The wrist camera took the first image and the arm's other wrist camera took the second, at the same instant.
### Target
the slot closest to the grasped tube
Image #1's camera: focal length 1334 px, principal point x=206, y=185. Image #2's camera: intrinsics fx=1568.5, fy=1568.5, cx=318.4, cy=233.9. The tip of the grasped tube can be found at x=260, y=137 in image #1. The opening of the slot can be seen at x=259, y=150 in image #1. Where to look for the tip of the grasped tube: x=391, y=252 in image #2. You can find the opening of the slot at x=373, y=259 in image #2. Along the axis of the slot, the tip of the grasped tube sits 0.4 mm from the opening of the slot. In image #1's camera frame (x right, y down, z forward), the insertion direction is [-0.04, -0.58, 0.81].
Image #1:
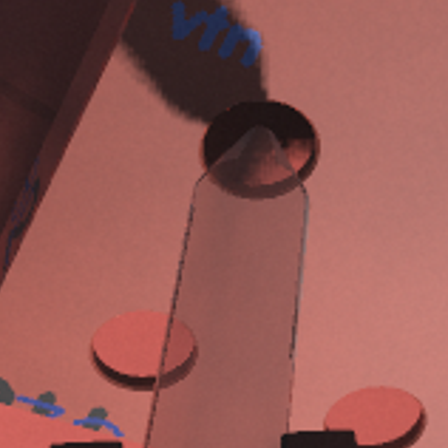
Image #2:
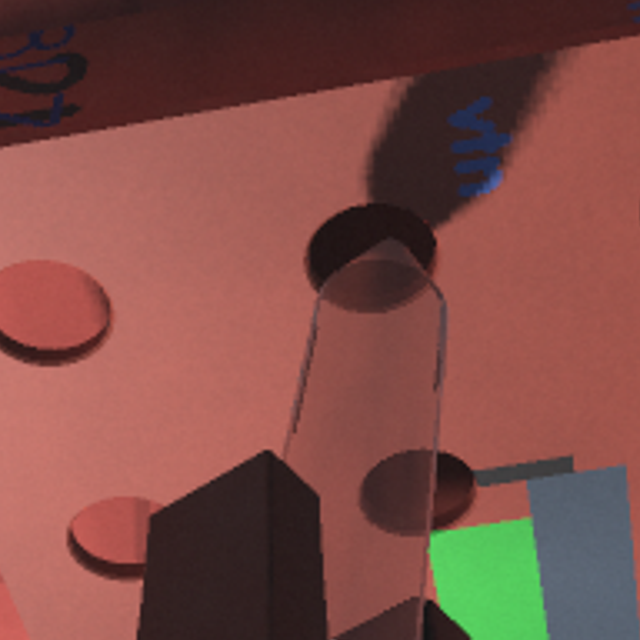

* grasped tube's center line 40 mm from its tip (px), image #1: x=219, y=420
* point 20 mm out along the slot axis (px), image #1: x=273, y=263
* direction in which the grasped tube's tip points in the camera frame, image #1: [0.12, -0.65, 0.75]
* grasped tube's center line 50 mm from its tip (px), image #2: x=333, y=627
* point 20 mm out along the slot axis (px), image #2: x=389, y=396
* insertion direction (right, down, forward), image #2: [-0.04, -0.59, 0.81]
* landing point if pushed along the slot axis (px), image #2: x=391, y=249
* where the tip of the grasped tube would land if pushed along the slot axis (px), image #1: x=260, y=135
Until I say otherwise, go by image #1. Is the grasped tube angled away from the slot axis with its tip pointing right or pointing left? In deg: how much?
right, 10 deg
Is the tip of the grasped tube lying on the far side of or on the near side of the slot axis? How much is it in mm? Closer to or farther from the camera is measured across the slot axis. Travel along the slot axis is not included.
near side, 2.0 mm
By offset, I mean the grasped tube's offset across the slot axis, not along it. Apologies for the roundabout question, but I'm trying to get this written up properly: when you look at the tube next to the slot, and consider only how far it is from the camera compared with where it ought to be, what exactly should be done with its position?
Move it farther from the camera
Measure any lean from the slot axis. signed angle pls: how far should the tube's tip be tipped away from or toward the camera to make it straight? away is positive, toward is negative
+4°
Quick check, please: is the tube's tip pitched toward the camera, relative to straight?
Yes
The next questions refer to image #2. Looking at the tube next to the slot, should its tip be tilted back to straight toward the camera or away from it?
Its tip should be tilted back toward the camera.
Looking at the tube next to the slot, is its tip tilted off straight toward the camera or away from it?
Its tip is tilted off away from the camera.
